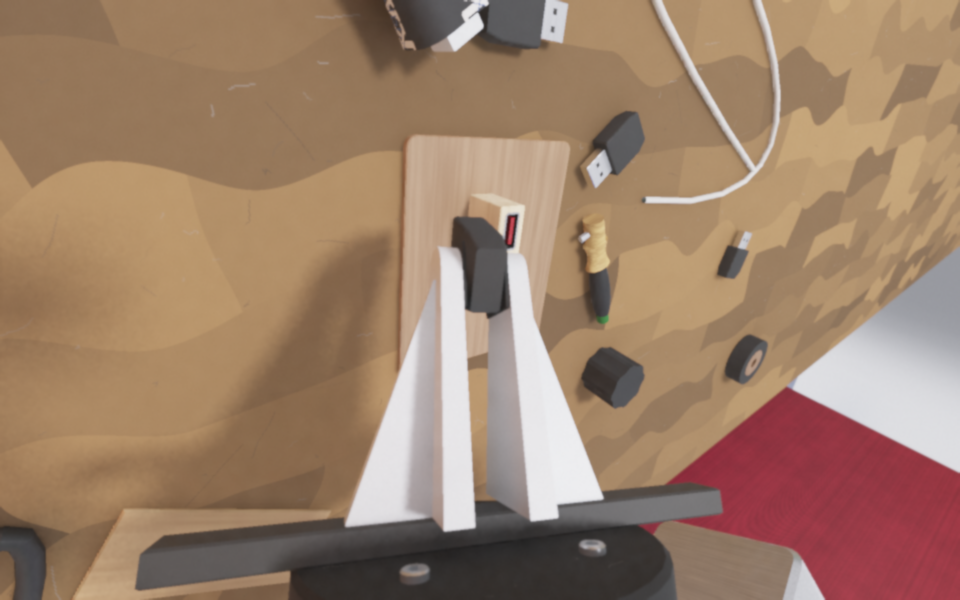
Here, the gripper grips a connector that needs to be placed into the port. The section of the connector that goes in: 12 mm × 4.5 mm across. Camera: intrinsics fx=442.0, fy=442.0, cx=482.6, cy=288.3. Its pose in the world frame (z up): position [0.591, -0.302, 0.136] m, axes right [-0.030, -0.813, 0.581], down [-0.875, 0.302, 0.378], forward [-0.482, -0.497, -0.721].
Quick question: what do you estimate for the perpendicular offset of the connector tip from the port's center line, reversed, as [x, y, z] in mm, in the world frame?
[-8.8, -29.2, 0.0]
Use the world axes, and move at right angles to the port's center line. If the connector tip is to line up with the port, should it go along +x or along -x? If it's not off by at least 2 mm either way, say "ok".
-x
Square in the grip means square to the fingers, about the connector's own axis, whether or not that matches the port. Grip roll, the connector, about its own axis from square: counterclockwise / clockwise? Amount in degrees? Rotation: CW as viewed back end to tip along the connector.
3.4° counterclockwise
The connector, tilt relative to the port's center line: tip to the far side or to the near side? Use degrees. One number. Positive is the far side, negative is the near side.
19.3
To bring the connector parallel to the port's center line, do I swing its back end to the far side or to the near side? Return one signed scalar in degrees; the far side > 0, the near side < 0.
19.3
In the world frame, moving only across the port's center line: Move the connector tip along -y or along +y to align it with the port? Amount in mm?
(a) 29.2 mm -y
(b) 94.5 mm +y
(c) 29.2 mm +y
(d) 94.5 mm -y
a
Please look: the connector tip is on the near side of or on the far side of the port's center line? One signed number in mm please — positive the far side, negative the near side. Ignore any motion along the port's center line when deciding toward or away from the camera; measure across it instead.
-29.0
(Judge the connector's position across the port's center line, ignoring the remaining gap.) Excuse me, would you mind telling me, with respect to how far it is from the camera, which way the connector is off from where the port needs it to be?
Too near the camera
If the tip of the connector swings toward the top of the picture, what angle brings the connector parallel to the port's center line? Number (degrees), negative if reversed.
-7.3
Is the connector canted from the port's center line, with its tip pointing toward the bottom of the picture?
no
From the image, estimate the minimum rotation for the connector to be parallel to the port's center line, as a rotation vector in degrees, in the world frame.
[20, -5, 0]
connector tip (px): [456, 238]
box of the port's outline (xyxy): [502, 213, 518, 249]
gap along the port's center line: 11.2 mm
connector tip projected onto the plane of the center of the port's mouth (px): [436, 227]
